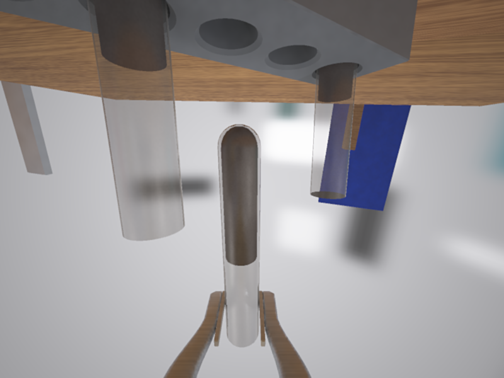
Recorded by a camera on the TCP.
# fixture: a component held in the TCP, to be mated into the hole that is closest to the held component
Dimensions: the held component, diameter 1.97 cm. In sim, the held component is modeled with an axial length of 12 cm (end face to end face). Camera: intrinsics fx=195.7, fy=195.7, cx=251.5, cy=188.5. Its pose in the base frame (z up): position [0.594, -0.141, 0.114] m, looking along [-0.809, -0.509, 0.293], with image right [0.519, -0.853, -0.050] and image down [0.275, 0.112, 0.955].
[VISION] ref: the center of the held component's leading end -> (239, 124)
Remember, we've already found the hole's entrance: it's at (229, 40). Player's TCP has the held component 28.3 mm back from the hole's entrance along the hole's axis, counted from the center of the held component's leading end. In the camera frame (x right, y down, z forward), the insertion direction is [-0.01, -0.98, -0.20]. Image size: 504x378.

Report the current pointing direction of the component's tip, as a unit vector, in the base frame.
[-0.03, 0.04, -1.00]

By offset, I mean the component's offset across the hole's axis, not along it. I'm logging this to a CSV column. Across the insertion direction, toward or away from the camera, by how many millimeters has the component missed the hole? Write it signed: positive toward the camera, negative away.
-8.6

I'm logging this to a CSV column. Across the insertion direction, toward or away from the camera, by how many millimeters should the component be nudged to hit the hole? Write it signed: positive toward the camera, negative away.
8.6

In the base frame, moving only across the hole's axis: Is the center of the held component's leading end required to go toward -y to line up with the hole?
No

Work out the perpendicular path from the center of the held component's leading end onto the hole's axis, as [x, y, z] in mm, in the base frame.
[6.2, 6.7, -0.7]

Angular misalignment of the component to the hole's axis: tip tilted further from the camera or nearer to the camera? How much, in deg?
Nearer, 5°
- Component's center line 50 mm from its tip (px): (240, 227)
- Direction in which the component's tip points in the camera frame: [0.00, -0.96, -0.28]
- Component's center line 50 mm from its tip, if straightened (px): (241, 231)
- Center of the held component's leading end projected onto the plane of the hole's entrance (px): (237, 51)
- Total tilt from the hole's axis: 5°
